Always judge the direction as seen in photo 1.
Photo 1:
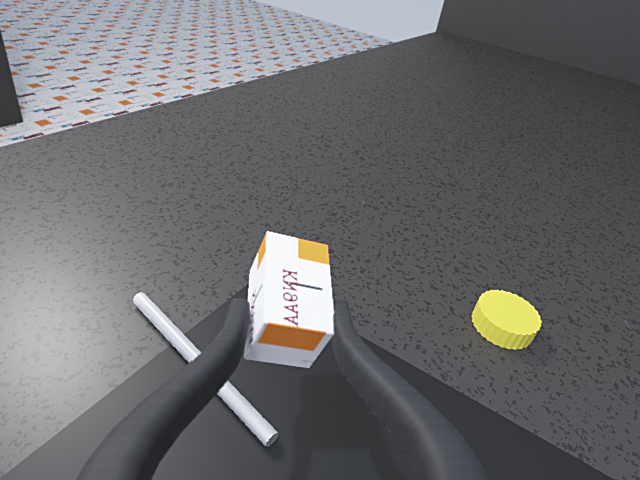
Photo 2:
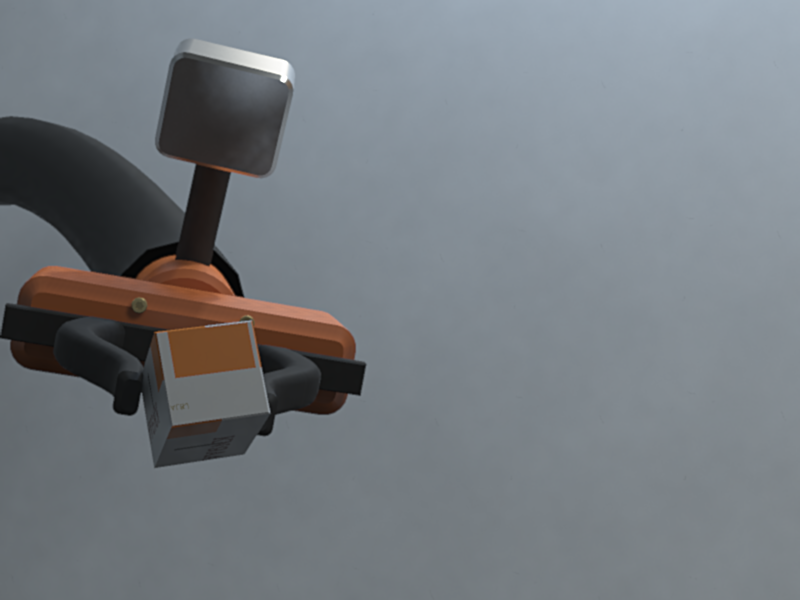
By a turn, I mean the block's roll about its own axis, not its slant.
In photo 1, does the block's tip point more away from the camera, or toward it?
Away

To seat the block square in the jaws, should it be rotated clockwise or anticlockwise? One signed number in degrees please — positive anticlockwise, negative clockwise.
+18
